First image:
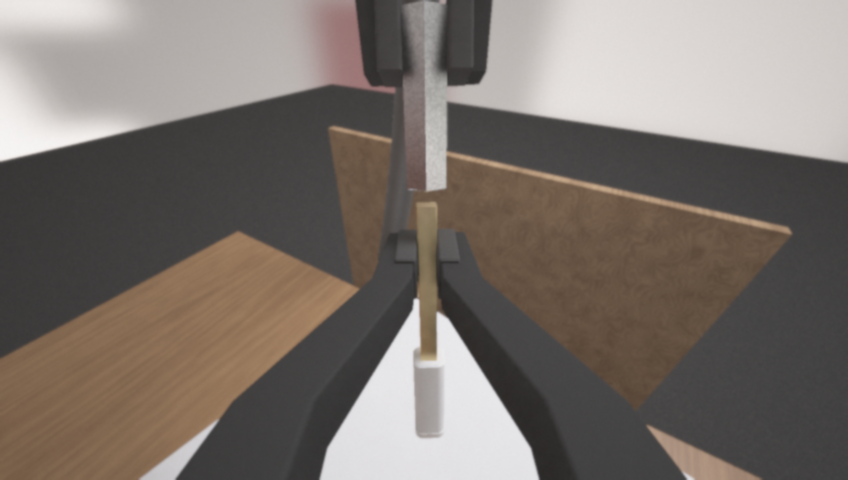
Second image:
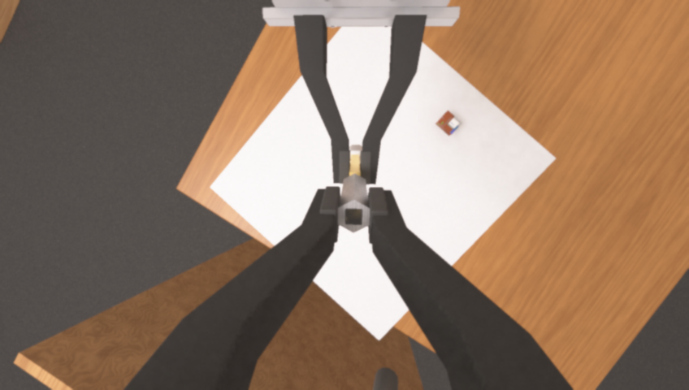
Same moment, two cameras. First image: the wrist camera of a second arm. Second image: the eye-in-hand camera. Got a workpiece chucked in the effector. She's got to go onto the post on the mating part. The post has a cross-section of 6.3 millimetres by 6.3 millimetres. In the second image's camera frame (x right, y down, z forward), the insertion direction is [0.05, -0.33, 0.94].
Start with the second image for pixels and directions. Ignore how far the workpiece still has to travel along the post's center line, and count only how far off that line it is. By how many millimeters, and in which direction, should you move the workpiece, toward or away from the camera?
3 mm toward the camera
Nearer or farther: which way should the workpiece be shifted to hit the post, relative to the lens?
Nearer
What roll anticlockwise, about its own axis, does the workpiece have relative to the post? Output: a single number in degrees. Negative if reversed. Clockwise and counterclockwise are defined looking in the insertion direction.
-2
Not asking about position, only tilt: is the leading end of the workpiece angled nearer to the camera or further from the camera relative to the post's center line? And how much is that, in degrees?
Further, 2°
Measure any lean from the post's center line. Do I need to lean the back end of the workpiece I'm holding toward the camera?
No.
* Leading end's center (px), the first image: (426, 186)
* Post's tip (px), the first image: (426, 204)
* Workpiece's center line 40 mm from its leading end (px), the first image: (424, 41)
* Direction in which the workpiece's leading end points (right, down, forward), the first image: [0.02, 0.92, 0.38]
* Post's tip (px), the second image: (354, 177)
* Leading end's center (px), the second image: (354, 185)
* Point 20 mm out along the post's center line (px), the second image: (354, 187)
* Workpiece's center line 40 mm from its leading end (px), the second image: (353, 210)
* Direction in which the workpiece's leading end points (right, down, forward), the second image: [0.05, -0.30, 0.95]
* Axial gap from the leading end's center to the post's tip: 5 mm
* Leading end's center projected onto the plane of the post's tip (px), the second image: (354, 182)
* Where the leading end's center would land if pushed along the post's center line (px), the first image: (426, 202)
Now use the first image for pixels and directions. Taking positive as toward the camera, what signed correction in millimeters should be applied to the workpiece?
+3 mm
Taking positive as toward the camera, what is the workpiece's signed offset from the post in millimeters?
-3 mm
